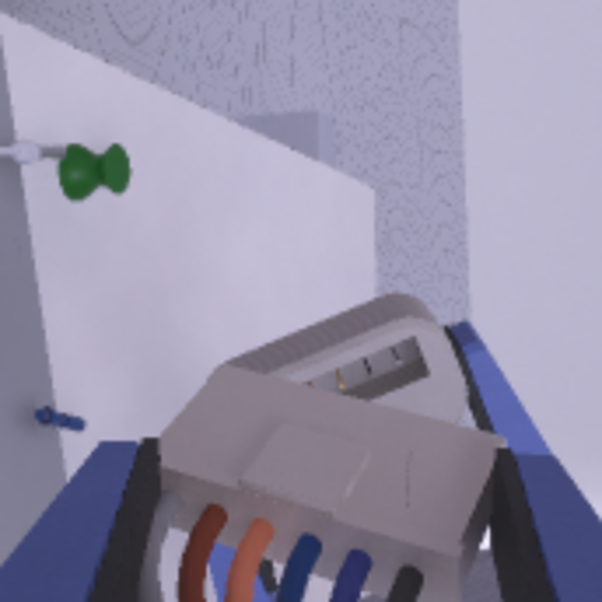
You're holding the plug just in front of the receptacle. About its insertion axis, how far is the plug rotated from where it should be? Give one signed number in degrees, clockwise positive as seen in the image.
+22.5°
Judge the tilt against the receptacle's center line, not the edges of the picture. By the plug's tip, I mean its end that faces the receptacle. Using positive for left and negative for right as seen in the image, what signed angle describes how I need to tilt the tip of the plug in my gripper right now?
33.1°
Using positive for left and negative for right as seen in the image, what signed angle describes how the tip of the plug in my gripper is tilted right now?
-33.1°
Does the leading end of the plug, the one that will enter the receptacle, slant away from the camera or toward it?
toward
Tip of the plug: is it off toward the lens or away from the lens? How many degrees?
Toward the lens, 4.1°
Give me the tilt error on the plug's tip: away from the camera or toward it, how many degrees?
Toward the camera, 4.1°
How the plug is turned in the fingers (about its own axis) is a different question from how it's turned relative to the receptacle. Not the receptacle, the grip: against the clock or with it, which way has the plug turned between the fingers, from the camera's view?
against
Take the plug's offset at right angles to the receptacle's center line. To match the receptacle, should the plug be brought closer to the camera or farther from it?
Farther
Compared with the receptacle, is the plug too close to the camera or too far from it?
Too close
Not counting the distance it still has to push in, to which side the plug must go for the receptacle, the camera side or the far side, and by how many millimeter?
To the far side, 26.3 mm.
